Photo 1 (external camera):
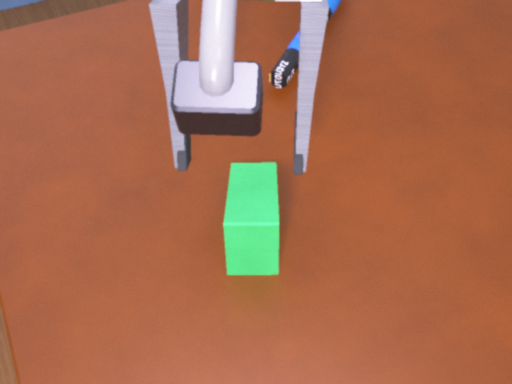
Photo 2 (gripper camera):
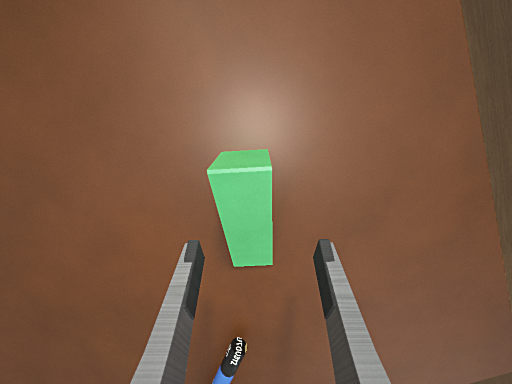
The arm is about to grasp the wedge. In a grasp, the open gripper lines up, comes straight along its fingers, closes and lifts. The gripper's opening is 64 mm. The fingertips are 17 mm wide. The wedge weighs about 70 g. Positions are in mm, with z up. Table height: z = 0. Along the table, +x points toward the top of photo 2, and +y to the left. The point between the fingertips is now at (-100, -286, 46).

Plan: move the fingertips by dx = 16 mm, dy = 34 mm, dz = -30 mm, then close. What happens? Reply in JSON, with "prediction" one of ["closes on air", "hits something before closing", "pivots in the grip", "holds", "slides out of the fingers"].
{"prediction": "hits something before closing"}
